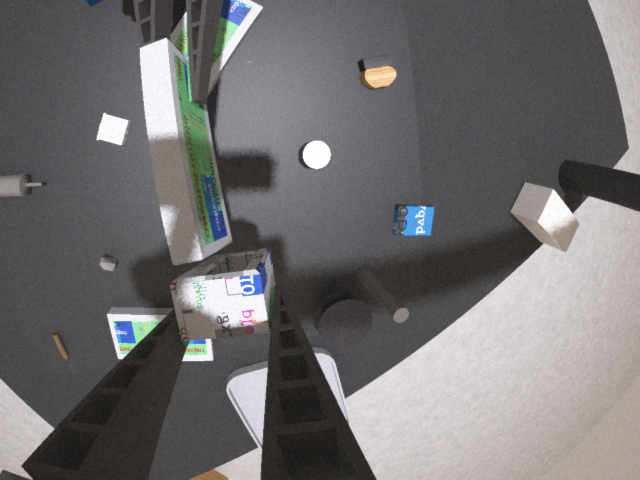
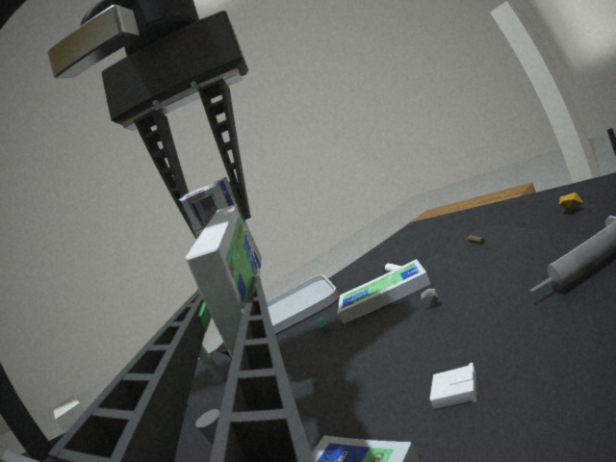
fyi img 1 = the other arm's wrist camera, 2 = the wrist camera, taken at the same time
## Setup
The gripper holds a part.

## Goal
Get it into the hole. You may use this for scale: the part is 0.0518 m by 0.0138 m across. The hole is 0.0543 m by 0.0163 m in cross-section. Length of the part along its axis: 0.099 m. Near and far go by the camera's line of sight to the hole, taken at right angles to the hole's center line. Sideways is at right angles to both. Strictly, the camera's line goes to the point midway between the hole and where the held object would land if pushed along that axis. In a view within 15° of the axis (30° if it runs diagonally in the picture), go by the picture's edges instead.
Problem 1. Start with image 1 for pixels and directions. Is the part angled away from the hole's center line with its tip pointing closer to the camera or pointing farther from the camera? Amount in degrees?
0°

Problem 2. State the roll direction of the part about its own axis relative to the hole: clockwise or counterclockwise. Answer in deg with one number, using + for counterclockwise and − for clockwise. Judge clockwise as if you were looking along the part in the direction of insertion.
-5

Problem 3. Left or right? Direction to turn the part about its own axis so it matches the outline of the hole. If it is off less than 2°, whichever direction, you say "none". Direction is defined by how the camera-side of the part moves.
Right

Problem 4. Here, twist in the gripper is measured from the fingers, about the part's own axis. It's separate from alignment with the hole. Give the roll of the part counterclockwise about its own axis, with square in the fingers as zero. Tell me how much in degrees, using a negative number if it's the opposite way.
10

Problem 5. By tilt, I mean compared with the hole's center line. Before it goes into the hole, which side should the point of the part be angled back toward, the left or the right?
It should be angled back toward the left.

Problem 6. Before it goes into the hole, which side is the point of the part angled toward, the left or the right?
It's angled toward the right.

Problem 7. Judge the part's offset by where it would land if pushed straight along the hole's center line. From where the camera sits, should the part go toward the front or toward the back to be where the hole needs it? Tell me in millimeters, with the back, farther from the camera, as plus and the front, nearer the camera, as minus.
-12.7 mm

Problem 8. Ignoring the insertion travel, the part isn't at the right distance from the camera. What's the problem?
It's too far from the camera.
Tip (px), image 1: (206, 252)
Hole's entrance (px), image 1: (232, 260)
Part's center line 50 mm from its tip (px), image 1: (186, 151)
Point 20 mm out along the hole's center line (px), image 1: (226, 216)
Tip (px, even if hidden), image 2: (239, 241)
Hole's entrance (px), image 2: (216, 234)
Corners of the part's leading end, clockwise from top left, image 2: (218, 210), (235, 205), (259, 271), (243, 276)
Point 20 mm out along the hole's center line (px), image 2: (210, 244)
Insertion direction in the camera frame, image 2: [-0.08, -0.30, 0.95]
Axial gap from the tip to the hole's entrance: 4.1 mm
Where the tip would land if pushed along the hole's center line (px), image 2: (239, 240)
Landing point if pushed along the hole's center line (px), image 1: (208, 261)

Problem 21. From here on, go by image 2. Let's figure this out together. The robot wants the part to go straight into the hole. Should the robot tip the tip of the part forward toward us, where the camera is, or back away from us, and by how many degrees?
Forward toward us, 4 degrees.

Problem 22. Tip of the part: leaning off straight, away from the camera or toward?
Away
